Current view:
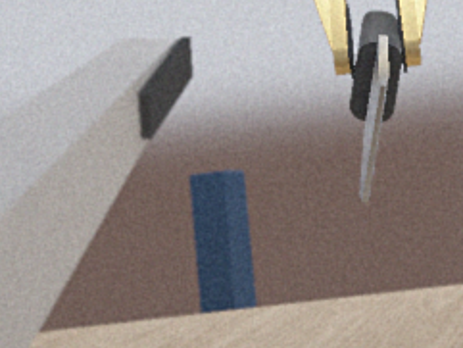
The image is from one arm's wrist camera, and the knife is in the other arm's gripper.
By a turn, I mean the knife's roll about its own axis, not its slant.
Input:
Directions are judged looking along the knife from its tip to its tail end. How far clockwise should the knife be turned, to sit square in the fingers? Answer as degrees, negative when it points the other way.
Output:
-15.7
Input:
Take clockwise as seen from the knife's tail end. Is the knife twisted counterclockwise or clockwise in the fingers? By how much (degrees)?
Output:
15.7° counterclockwise
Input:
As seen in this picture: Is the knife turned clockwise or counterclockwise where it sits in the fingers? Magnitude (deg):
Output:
15.7° clockwise
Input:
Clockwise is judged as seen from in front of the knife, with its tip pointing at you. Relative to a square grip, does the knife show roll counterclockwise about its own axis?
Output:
no
